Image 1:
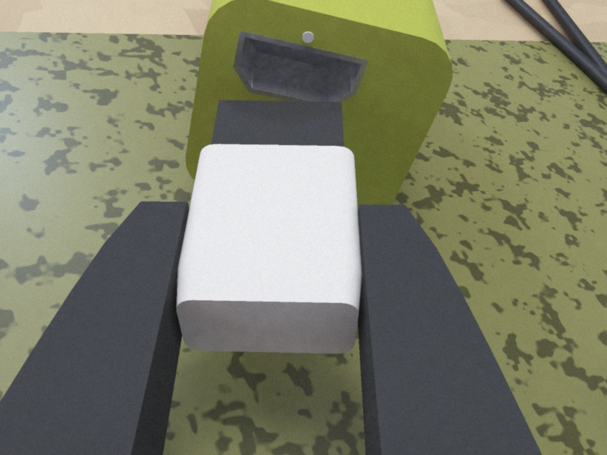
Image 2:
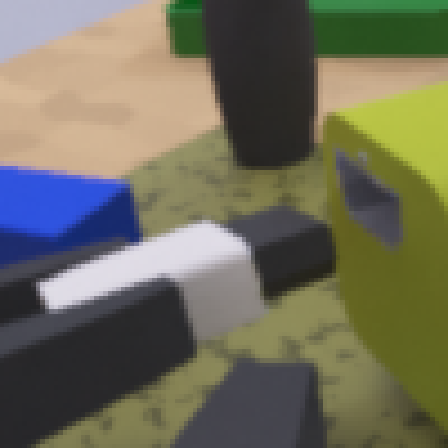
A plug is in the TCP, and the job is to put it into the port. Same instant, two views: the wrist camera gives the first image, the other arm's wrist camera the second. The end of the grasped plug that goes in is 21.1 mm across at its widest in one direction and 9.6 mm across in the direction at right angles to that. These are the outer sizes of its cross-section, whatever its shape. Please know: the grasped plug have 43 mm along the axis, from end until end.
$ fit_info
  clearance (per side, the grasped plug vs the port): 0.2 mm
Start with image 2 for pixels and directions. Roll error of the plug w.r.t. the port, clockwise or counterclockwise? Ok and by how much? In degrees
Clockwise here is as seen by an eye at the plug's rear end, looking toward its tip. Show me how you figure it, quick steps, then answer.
Across its tip, its midline runs from [305, 211] to [319, 266]
Matched to the port, that would run from [307, 213] to [316, 264]
So it's rolled about 14° counterclockwise
So: 14° counterclockwise
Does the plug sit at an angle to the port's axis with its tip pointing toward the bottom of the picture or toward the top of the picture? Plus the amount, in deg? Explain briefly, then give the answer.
Tip at [312, 239]
20 mm back along its center line: [197, 280]
If it were straight, that would be at [196, 278]
The difference has a component of 2.9 px toward the bottom of the picture
At about 6.38 px/mm, that's 2.9 / 6.38 = 0.5 mm
Its rear end leans asin(0.5 / 20) = 1° that way, so its tip points toward the top of the picture
So: 1° up
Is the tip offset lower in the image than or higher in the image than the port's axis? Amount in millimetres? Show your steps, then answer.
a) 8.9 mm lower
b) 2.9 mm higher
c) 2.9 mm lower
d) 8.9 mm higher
Tip at [312, 239], port at [368, 202]
Gap along the axis ≈ 9.8 mm
Pushed straight in, it lands at [366, 221]
Its miss has a component of 17.6 px toward the bottom of the picture
Scale that way ≈ 6.1 px/mm
Offset = 17.6 / 6.1 = 2.9 mm
So: c
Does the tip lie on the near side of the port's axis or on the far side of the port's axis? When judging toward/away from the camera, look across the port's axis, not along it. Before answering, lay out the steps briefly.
Image 2: tip at [312, 239], port at [368, 202]
Image 1: tip at [280, 122], port at [297, 74]
Let g be the gap along the axis, d the offset away from image 2's camera, and s the offset downward in image 2
s ≈ 2.9 mm
In image 2 it looks 10.5 mm out along the axis: 0.93 g + 0.36 d = 10.5
In image 1 it looks -2.7 mm across the axis (right is positive): -0.96 d + 0.29 s = -2.7
Solving: g = 9.9 mm, d = 3.7 mm
So: Far side
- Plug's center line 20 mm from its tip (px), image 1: [275, 201]
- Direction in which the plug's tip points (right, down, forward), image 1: [0.02, -0.73, 0.68]
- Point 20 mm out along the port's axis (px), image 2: [254, 239]
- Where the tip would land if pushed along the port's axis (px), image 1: [282, 91]
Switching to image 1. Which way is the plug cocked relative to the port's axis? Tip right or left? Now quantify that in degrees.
0°
